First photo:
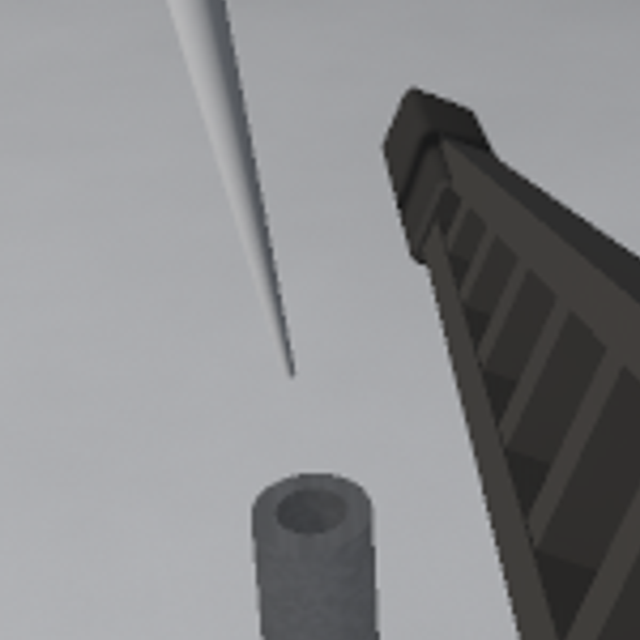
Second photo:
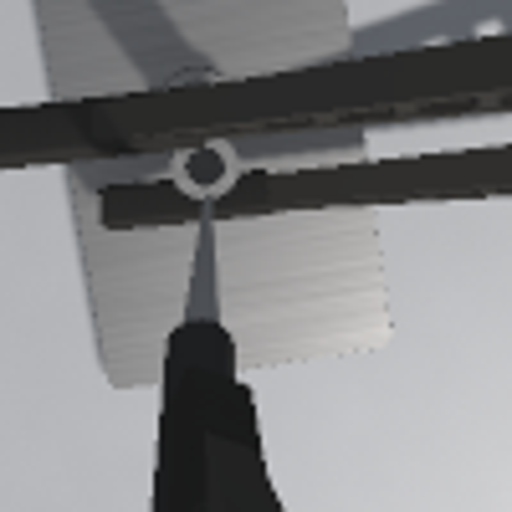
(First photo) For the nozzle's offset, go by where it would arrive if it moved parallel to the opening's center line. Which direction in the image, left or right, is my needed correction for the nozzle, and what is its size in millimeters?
Right, 1.1 mm

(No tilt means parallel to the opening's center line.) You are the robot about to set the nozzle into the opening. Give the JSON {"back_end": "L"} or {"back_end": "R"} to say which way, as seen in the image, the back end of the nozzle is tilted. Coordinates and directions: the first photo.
{"back_end": "L"}

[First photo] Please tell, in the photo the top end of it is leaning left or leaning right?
left

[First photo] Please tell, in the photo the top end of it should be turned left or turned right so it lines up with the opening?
right

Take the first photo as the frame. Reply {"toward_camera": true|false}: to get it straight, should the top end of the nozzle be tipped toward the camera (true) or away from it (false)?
{"toward_camera": true}
